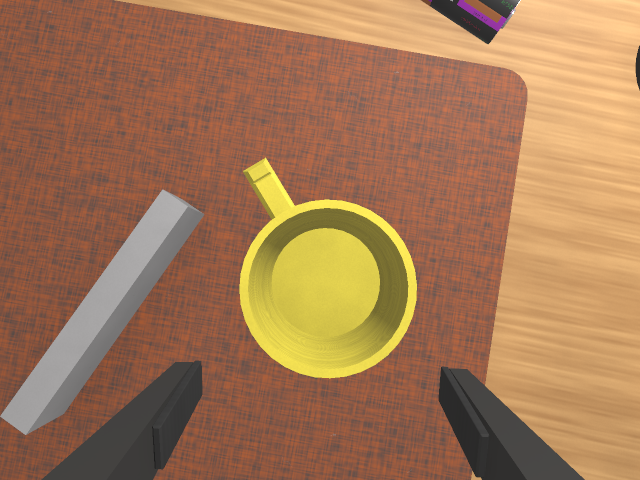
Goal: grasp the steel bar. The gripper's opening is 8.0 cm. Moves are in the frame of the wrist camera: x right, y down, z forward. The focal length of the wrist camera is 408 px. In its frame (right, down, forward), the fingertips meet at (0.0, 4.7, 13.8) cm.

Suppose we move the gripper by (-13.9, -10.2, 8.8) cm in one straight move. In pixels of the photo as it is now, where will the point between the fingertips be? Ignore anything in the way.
(68, 140)

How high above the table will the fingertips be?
2.8 cm

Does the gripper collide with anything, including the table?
Yes
